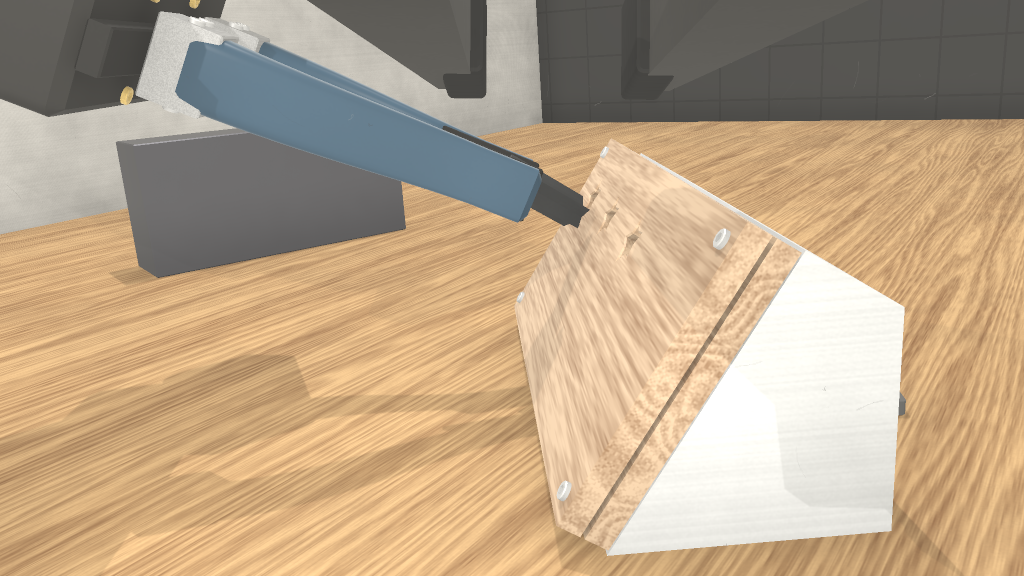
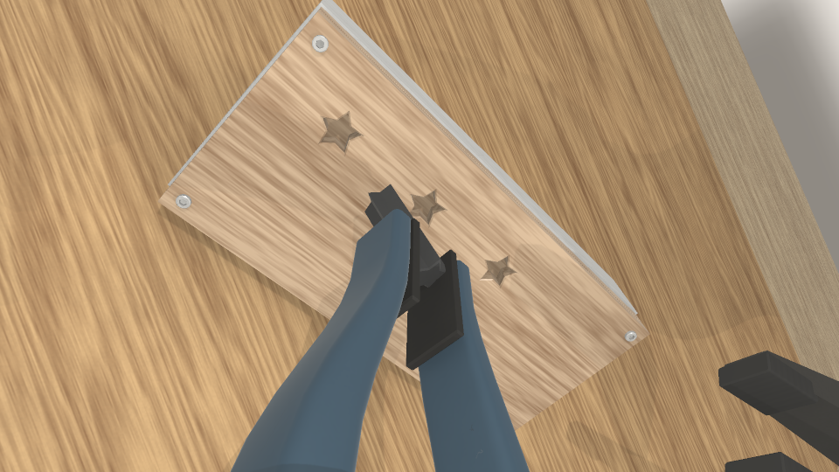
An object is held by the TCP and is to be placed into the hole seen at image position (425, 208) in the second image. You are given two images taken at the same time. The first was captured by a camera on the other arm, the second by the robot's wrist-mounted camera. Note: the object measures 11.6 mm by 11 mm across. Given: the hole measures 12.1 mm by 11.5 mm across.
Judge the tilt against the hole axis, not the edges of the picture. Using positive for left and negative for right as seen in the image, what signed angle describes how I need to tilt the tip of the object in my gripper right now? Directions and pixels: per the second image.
-19°
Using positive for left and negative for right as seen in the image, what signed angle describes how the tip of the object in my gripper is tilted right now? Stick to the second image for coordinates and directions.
19°
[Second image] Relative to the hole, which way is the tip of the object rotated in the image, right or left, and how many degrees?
Left, 19 degrees
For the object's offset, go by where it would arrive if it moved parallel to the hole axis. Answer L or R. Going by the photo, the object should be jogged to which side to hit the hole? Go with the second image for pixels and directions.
R
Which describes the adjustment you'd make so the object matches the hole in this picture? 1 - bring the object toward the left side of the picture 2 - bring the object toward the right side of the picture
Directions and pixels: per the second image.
2
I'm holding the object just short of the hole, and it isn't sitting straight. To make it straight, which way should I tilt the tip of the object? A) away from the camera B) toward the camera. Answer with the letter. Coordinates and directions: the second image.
A
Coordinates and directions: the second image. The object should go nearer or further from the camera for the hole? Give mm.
Further, 8 mm.
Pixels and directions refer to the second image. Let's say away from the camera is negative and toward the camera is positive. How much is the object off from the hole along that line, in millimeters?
+8 mm
